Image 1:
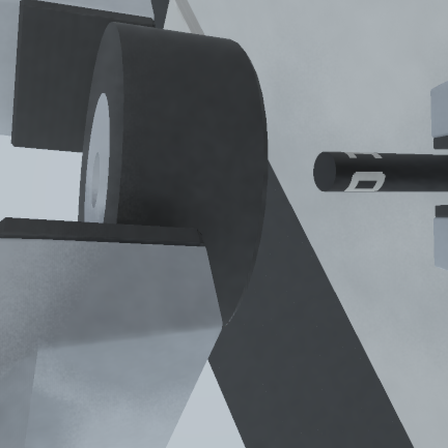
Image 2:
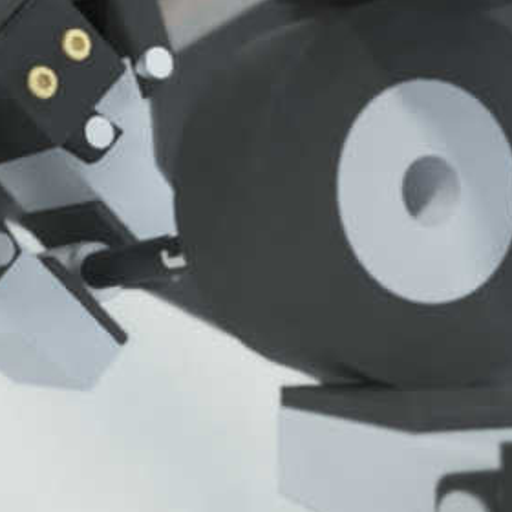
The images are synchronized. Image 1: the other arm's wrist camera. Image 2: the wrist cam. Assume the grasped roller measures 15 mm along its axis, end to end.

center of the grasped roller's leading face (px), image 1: (212, 189)
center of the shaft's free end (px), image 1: (324, 171)
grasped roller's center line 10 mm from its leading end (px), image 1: (134, 183)
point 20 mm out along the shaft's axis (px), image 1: (190, 169)
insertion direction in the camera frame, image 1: [0.93, 0.00, 0.36]
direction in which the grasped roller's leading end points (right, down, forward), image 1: [0.96, 0.07, 0.27]
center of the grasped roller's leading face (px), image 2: (320, 198)
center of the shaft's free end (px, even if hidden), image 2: (218, 245)
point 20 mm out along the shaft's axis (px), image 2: (333, 222)
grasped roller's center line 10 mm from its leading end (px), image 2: (392, 193)
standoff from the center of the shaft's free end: 17.6 mm
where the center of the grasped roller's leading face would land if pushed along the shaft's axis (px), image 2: (221, 221)
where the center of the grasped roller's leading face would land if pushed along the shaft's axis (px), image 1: (331, 189)

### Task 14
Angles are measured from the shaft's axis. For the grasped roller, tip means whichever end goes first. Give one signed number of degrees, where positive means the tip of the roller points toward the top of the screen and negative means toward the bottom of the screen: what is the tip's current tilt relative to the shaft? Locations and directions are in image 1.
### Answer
-4

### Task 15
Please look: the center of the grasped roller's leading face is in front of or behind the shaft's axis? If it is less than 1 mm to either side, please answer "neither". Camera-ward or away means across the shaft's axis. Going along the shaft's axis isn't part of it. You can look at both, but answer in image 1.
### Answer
in front

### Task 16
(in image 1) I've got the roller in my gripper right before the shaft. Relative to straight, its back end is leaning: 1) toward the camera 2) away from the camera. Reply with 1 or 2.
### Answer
2

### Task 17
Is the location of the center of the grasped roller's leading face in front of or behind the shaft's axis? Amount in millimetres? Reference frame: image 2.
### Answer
1.2 mm behind

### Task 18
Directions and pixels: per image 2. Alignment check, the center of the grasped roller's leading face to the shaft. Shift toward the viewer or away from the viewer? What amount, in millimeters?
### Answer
1.2 mm toward
